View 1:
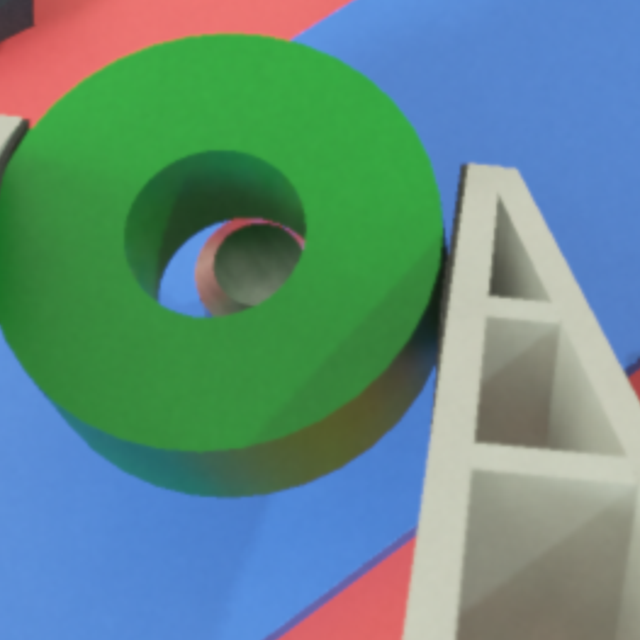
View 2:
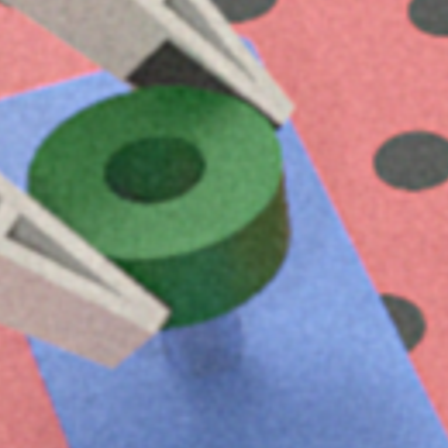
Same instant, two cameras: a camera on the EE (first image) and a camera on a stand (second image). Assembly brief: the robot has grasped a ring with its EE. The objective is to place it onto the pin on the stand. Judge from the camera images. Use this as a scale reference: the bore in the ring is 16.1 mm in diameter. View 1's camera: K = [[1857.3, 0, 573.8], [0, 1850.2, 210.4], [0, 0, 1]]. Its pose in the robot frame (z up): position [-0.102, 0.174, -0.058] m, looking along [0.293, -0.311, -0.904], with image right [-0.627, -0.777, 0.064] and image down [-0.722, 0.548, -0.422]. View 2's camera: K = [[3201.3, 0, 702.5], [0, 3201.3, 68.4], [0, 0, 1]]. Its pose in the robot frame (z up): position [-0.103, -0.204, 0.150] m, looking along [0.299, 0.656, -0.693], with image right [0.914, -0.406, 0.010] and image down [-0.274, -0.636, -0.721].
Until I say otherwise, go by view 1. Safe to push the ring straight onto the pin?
Not yet. Swing the ring's rear end 3.4° right, pivoting on its leading end. Shift the ring 2.2 mm right and 3.9 mm away from the camera. Then slide it straight on.
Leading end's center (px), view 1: x=242, y=295
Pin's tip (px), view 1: x=259, y=263
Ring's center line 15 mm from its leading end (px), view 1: x=216, y=235
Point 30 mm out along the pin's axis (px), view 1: x=226, y=121
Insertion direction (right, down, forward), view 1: [-0.06, 0.42, 0.90]
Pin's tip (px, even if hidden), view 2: x=191, y=263
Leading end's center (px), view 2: x=166, y=243
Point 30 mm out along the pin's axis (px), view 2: x=171, y=130
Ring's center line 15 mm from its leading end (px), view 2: x=155, y=173
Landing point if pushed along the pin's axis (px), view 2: x=167, y=253
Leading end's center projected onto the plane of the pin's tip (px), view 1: x=245, y=304
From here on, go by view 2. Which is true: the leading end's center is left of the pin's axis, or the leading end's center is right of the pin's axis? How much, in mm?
Left, 3.4 mm
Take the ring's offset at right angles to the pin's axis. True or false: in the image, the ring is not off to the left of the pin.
False
